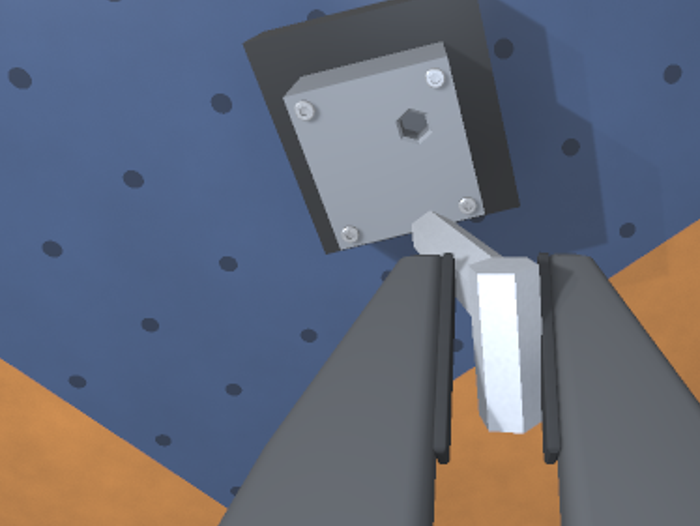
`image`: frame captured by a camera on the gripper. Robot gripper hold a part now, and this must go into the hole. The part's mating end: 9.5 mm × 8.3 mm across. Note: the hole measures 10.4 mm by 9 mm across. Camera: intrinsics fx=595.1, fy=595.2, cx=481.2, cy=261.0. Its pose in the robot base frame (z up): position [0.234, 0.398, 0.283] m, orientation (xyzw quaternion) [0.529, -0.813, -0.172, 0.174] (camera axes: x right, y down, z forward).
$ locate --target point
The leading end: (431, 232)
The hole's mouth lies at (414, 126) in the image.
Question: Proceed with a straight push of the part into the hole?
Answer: Not yet. Tilt the part's back end 10° left and 13° down in the image, pivoting on its leading end. Roll it 11° counterclockwise, as seen from its back end. Move the part 3.5 mm left and 1.0 mm down in the image. Then guide it straight in.
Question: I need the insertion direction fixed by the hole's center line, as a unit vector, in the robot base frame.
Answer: [0.00, 0.00, -1.00]
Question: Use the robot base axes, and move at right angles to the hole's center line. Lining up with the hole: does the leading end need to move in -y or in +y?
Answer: +y
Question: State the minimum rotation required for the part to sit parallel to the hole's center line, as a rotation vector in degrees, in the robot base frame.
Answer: [-15, -8, 0]
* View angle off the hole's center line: 15°
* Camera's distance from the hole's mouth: 20.9 cm
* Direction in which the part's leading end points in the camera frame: [-0.28, -0.23, 0.93]
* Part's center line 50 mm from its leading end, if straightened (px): (441, 387)
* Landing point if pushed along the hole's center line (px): (424, 123)
